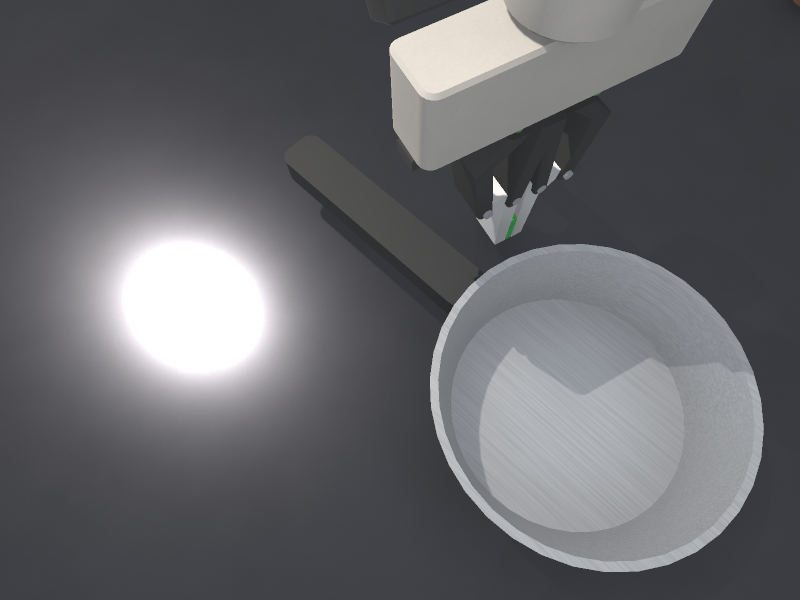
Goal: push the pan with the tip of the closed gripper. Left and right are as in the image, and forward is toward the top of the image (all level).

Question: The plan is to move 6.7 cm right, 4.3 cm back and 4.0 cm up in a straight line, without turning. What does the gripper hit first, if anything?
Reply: The pan
